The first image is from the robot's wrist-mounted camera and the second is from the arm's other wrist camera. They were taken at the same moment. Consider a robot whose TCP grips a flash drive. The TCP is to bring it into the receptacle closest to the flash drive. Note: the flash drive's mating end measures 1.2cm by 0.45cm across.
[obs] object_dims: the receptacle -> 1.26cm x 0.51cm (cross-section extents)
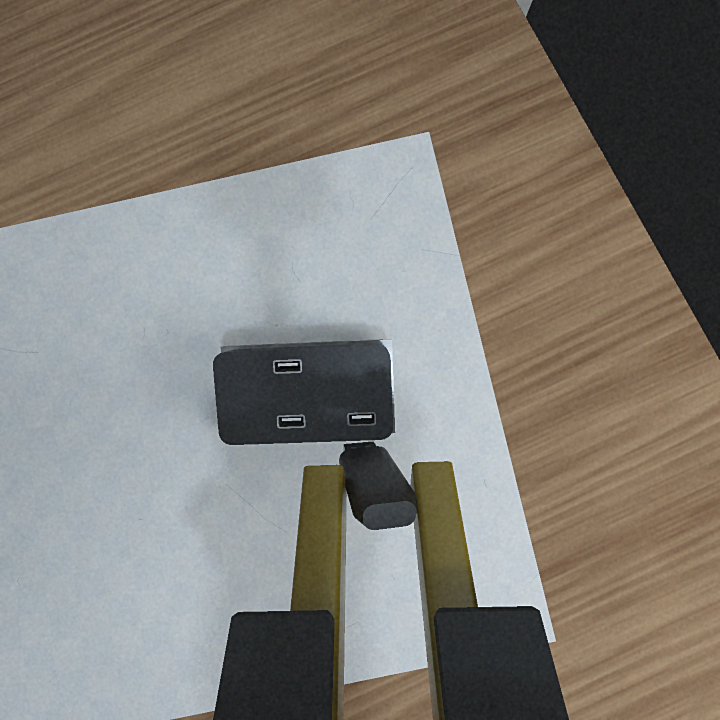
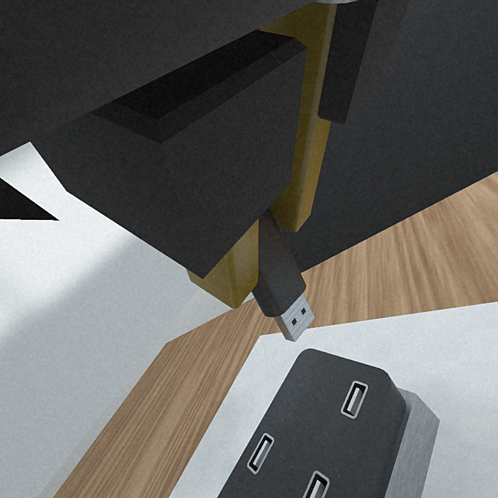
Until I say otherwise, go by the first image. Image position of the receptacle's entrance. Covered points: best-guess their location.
[361, 419]
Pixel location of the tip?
[358, 448]
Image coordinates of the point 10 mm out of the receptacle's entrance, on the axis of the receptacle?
[361, 424]
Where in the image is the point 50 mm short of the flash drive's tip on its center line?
[387, 509]
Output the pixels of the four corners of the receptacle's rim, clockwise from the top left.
[348, 414], [374, 413], [374, 423], [349, 424]
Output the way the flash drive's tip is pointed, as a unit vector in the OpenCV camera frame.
[-0.15, -0.10, 0.98]
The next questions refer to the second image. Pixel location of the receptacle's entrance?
[354, 398]
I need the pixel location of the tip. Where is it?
[300, 328]
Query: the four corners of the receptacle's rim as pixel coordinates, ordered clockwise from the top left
[354, 382], [366, 386], [354, 416], [342, 411]
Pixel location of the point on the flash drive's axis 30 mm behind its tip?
[261, 253]
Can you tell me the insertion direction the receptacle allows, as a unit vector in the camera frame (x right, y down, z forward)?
[0.56, 0.74, 0.36]
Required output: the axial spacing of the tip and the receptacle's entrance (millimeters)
43.1 mm
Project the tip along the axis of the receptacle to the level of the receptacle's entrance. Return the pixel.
[354, 398]
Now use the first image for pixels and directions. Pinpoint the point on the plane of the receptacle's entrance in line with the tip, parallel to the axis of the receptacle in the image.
[361, 419]
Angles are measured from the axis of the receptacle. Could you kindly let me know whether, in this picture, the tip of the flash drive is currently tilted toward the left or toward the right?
The tip is tilted toward the left.
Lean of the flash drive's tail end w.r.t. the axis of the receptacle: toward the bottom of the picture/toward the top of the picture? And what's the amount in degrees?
Up, 0.3°
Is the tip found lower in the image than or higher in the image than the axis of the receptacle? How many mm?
0.0 mm
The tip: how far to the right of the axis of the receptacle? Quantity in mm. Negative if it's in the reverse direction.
0.0
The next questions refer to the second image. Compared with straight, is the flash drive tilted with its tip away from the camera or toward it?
It's tilted with its tip toward the camera.
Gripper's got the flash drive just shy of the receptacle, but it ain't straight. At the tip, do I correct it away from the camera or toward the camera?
Away
